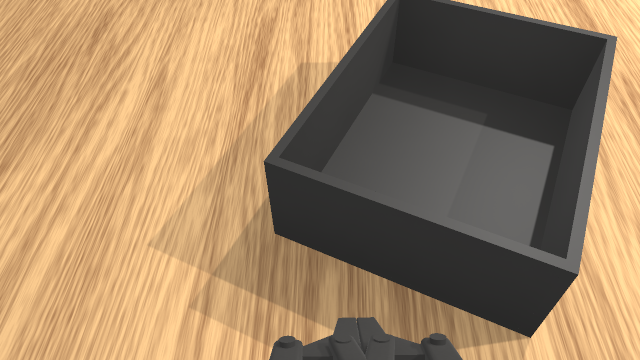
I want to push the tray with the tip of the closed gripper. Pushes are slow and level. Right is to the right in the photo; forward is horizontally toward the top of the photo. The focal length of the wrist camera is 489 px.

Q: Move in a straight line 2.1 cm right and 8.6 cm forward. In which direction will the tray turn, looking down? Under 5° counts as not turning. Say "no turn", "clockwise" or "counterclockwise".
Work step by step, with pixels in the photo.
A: The push goes from [356, 339] to [395, 145].
In the photo, it goes mostly up.
The center of mass is at [448, 142]. Projected to the push's height, it's at [452, 128].
The push's line passes left of the center of mass.
Pushing up, left of the center of mass, turns it clockwise.
Answer: clockwise
